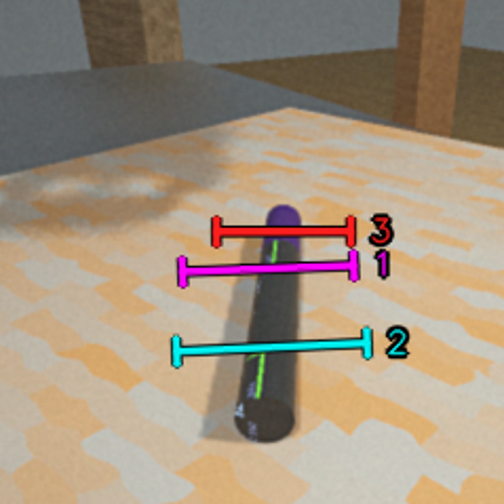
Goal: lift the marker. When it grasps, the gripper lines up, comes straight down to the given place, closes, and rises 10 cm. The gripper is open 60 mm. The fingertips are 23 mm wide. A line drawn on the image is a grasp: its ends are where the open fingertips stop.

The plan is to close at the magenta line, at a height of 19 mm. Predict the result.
The fingers miss it, and close on air.
